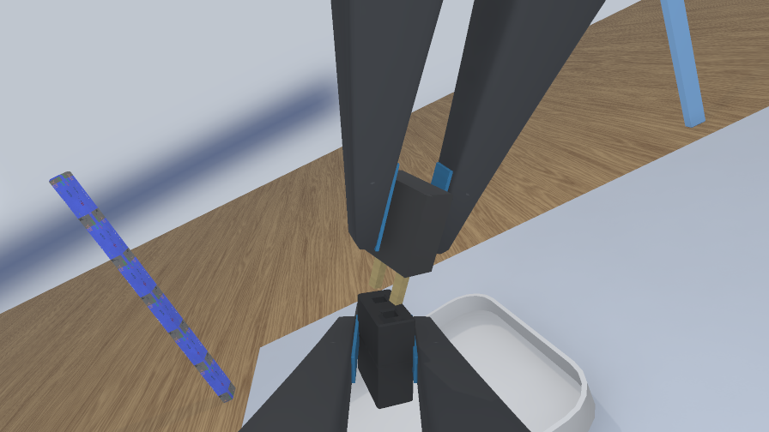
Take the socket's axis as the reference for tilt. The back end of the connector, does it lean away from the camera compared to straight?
No

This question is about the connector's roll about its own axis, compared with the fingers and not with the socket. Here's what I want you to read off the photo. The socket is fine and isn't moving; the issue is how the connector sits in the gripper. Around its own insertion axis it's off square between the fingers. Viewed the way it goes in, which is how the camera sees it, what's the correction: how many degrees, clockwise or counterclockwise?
22.5 degrees clockwise

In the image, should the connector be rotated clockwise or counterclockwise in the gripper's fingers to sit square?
clockwise

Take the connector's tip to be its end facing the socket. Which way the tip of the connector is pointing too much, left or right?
It points too much to the left.

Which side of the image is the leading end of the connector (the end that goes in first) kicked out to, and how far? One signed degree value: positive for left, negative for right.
12.1°

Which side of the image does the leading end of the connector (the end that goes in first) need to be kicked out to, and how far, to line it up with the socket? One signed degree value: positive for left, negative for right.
-12.1°

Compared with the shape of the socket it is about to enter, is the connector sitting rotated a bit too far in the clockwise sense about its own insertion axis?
No
